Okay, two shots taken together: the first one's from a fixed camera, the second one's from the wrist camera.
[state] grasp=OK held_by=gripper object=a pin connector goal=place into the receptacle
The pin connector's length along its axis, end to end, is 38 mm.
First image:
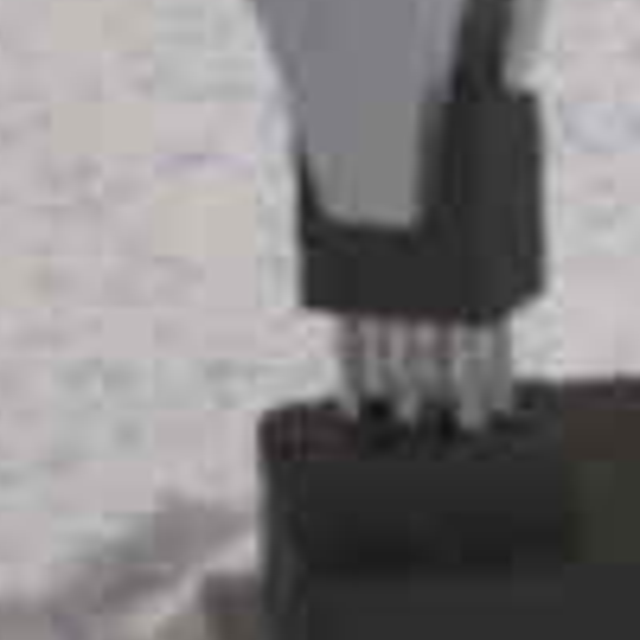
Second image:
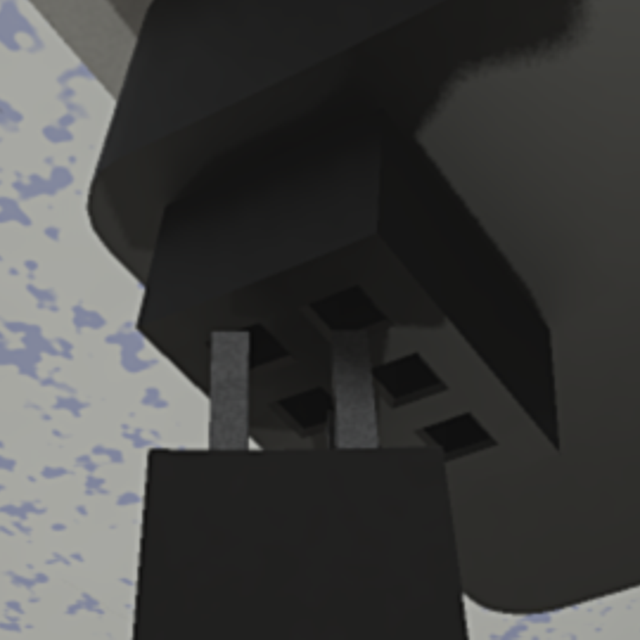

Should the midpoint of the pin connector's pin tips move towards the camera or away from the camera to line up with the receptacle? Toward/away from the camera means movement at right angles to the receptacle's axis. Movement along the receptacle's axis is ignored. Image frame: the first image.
Away
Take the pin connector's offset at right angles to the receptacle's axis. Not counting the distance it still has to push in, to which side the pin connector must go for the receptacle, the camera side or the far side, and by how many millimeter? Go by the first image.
To the far side, 4.3 mm.
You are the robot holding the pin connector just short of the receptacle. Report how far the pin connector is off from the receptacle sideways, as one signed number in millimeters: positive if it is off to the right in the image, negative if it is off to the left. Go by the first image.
-2.3 mm
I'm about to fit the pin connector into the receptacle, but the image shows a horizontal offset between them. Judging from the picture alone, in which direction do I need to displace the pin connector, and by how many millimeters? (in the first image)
Right, 2.3 mm.
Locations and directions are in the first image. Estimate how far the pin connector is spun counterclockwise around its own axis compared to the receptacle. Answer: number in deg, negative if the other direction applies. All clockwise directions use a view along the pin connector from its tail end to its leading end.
-34
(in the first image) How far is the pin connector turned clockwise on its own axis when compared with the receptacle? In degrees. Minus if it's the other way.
34
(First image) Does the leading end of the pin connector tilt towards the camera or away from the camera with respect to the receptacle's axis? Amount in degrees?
7° towards
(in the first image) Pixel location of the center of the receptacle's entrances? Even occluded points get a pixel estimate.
[446, 416]
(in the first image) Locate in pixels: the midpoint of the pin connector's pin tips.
[427, 410]
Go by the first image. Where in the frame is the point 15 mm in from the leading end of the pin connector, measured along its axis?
[423, 288]
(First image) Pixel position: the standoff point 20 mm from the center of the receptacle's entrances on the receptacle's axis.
[444, 262]
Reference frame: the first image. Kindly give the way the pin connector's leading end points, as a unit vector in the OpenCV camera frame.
[0.03, 0.99, 0.12]
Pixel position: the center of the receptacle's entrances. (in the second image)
[357, 397]
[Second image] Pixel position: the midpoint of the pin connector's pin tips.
[287, 421]
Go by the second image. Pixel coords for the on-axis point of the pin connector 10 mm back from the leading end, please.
[290, 530]
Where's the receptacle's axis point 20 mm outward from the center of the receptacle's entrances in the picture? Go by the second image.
[339, 635]
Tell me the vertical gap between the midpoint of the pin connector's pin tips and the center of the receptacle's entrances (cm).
0.28
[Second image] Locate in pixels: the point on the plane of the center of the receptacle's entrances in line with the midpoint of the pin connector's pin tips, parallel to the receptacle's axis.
[291, 391]
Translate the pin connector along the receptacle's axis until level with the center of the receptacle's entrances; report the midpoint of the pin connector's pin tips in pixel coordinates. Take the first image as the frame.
[427, 431]
